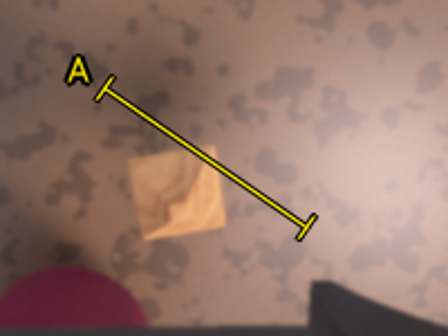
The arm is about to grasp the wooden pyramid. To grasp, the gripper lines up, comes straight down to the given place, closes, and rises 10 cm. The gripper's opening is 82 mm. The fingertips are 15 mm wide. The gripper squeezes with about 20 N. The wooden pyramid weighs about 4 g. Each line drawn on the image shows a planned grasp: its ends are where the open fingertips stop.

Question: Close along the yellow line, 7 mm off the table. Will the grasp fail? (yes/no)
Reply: yes
